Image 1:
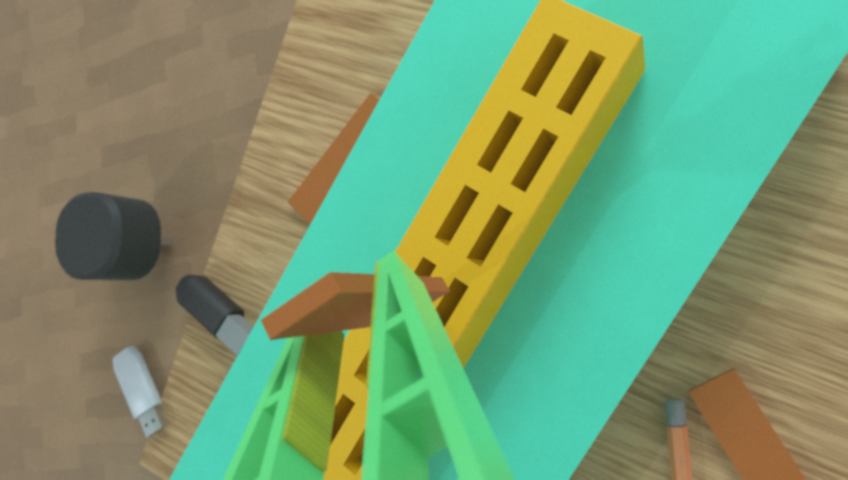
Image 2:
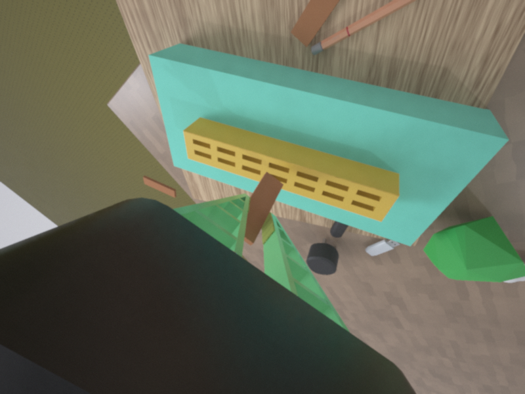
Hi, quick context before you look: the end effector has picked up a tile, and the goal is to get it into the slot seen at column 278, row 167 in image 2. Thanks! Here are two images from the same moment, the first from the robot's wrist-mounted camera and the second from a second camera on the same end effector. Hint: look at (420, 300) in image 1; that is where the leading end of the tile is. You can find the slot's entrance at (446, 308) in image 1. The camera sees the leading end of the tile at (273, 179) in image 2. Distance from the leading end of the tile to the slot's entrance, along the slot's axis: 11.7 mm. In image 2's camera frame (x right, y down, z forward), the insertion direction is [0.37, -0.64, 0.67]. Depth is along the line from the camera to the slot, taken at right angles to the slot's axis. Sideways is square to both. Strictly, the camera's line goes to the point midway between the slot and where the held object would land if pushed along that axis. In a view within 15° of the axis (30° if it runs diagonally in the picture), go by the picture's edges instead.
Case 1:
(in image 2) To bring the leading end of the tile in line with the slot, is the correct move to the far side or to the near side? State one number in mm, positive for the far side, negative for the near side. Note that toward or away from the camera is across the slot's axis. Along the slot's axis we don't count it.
-4.7
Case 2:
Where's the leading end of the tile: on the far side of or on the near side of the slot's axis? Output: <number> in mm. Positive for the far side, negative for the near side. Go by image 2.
4.7
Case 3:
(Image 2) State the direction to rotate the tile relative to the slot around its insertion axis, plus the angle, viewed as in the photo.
counterclockwise, 27°
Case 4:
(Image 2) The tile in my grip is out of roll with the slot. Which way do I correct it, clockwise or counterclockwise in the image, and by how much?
Counterclockwise, by 27°.
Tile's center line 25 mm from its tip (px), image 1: (387, 302)
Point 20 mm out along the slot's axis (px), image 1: (423, 310)
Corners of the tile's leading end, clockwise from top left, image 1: (392, 309), (442, 277), (450, 291), (399, 323)
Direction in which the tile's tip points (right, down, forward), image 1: [0.36, 0.07, 0.93]
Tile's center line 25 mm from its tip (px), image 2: (263, 197)
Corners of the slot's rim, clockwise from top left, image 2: (269, 162), (289, 168), (288, 173), (268, 167)
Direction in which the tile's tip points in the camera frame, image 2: [0.37, -0.64, 0.67]
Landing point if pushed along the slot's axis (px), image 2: (278, 171)
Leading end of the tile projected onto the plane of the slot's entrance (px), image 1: (434, 299)
